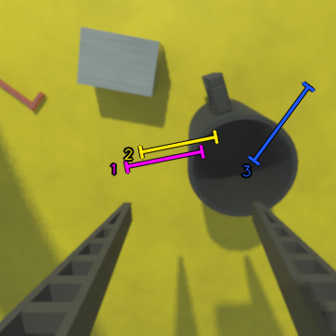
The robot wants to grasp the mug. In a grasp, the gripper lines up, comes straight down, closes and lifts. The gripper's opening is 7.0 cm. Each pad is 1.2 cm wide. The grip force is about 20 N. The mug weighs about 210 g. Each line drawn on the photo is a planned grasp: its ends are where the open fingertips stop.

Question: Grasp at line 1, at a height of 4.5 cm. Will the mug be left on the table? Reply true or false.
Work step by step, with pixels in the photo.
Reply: Open fingertips: (126, 166) and (202, 151)
Way in: clear.
The fingers overlap it by 4.7 cm from their tips.
Width at the pads: 0.4 cm
Once gripped, the pads press on it about 10° from head-on.
Weight: about 210 g
Center of mass: (227, 138), 3.6 cm horizontally from the middle of where it's gripped
The pads can hold that.
Answer: false
